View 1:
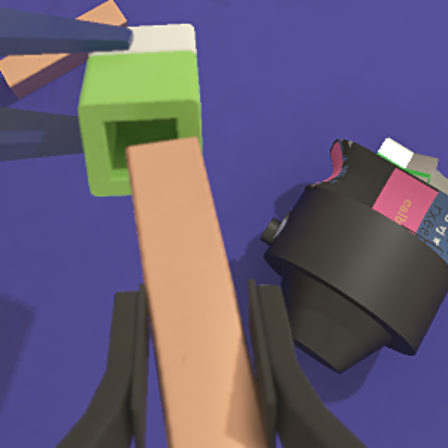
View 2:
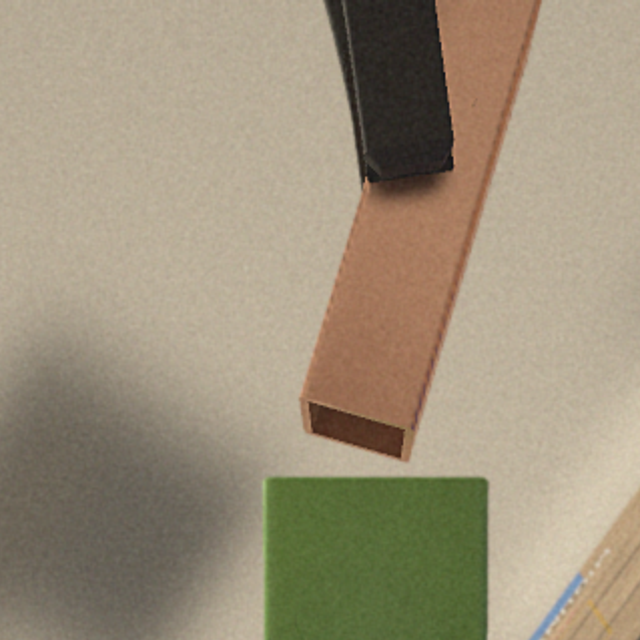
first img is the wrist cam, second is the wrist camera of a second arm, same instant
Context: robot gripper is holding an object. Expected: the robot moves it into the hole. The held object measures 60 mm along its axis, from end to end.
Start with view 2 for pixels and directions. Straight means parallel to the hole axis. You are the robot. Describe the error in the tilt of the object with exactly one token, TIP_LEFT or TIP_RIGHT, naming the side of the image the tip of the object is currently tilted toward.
TIP_LEFT

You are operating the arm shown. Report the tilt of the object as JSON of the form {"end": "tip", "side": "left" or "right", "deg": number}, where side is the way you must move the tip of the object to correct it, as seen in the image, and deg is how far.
{"end": "tip", "side": "right", "deg": 16}

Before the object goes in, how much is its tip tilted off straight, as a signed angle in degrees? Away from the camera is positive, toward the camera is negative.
-8°

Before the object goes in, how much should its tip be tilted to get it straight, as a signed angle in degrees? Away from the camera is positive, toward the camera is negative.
+8°

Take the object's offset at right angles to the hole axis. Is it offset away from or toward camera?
Away

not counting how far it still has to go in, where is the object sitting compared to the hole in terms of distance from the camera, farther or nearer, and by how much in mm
farther, 5 mm
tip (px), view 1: (163, 163)
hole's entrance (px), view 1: (142, 150)
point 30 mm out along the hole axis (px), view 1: (138, 251)
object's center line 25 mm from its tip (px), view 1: (184, 274)
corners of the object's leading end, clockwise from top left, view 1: (124, 147), (198, 136), (198, 178), (130, 188)
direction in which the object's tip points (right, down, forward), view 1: [-0.15, -0.71, 0.69]
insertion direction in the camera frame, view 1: [0.00, -0.50, 0.87]
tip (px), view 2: (356, 431)
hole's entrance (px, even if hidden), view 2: (375, 489)
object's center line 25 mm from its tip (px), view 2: (409, 253)
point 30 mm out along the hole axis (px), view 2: (375, 247)
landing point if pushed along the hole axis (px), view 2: (356, 494)
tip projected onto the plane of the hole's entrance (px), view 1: (163, 140)

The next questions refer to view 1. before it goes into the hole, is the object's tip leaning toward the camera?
yes

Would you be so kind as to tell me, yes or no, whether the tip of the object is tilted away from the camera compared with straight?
No
